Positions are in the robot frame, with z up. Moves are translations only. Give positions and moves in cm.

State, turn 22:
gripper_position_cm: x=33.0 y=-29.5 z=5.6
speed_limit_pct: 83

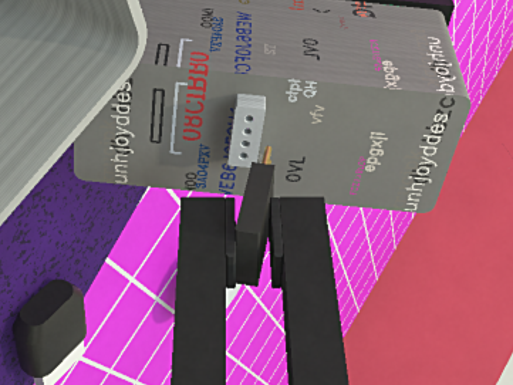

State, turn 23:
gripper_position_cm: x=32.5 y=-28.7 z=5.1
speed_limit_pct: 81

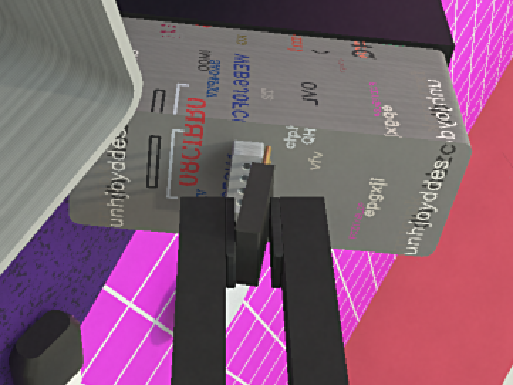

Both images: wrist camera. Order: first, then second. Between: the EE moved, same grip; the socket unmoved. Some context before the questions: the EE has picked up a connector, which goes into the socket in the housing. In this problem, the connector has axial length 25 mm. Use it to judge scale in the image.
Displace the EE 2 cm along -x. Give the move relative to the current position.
x=-2.0 y=0.0 z=0.0
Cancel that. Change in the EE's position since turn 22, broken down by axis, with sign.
x=-0.5 y=0.8 z=-0.5
